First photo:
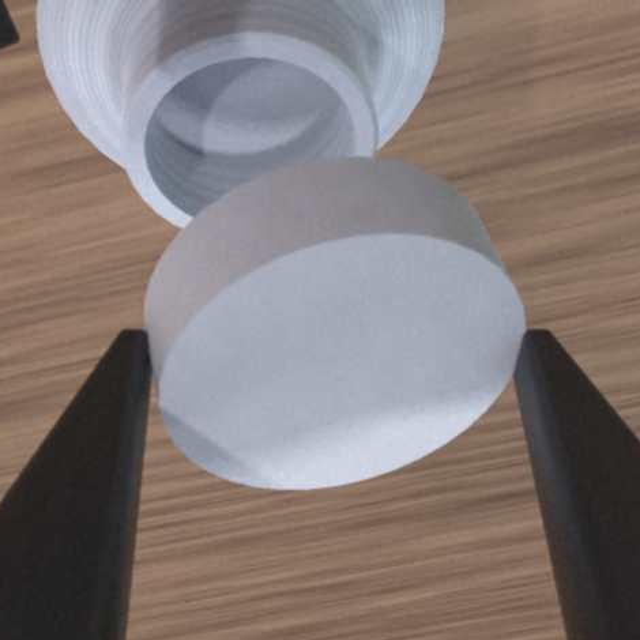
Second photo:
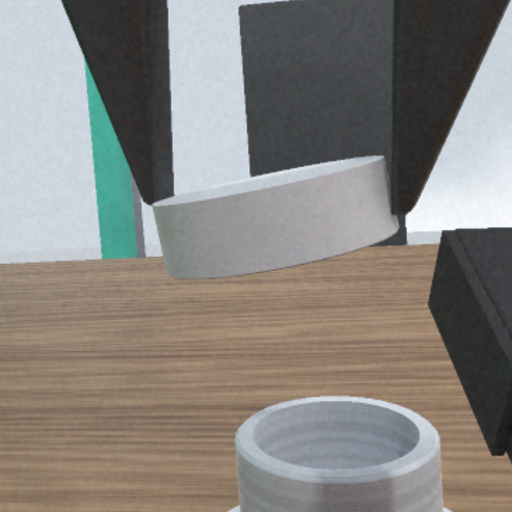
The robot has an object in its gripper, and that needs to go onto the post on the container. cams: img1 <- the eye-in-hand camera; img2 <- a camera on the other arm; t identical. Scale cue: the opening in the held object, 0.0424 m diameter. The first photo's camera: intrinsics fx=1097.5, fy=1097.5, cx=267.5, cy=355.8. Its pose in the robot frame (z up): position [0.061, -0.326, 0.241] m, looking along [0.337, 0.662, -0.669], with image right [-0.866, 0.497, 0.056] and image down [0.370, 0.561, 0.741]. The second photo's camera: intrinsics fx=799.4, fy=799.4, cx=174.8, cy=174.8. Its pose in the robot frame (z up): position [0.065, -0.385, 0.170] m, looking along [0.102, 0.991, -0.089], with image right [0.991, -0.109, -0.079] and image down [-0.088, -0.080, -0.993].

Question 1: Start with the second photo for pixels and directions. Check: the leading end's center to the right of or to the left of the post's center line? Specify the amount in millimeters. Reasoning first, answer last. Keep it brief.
Leading end at (280, 249), post at (334, 431)
Gap along the axis ≈ 38.7 mm
Pushed straight on, it lands at (293, 438)
Its miss has a component of 41.4 px to the left
Scale that way ≈ 5.0 px/mm
Offset = 41.4 / 5.0 = 8.3 mm
Answer: left, 8.3 mm

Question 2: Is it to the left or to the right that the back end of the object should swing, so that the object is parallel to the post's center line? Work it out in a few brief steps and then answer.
Leading end at (280, 249)
10 mm back along its center line: (270, 200)
If it were straight, that would be at (277, 199)
The difference has a component of 7.2 px to the left
At about 5.12 px/mm, that's 7.2 / 5.12 = 1.4 mm
Its back end leans asin(1.4 / 10) = 8° that way, so its leading end points to the right
Answer: right

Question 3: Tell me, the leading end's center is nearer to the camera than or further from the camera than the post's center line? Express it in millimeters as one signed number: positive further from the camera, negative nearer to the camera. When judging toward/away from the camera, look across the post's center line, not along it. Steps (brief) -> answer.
The second photo: leading end at (280, 249), post at (334, 431)
The first photo: leading end at (318, 297), post at (250, 149)
Let g be the gap along the axis, d the offset away from the second photo's camera, and s the offset to the right in the second photo
s ≈ -8.3 mm
In the second photo it looks 34.3 mm out along the axis: 0.92 g + 0.4 d + 0.01 s = 34.3
In the first photo it looks 19.7 mm out along the axis: 0.61 g + 0.78 d + 0.17 s = 19.7
Solving: g = 38.8 mm, d = -3.3 mm
Answer: -3.3

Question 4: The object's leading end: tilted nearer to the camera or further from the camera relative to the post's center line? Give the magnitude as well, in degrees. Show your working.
If it were straight, the object would be seen about 79° from end-on
It's seen about 82° from end-on
Its back end leans 82 - 79 = 3° further from the camera, so its leading end points nearer to the camera
Answer: nearer, 3°
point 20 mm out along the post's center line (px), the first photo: (256, 234)
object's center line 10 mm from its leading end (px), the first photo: (337, 353)
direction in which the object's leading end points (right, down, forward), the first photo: [-0.20, -0.73, 0.66]
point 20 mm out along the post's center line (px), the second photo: (328, 336)
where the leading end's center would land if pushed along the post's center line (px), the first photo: (296, 121)

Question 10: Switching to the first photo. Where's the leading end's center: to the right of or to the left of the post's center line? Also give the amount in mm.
right, 7.6 mm

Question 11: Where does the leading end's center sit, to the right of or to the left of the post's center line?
right
